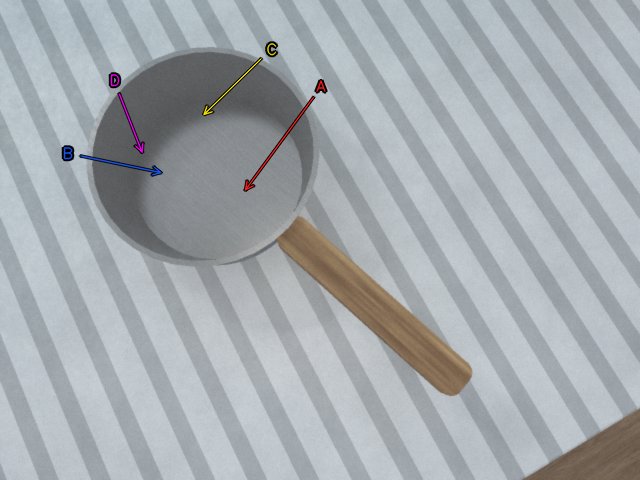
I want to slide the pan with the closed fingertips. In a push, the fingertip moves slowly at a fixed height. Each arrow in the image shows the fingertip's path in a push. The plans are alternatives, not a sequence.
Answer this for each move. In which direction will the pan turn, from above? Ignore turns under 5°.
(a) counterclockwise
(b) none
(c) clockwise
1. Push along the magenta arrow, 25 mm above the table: a
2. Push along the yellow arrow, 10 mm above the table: a
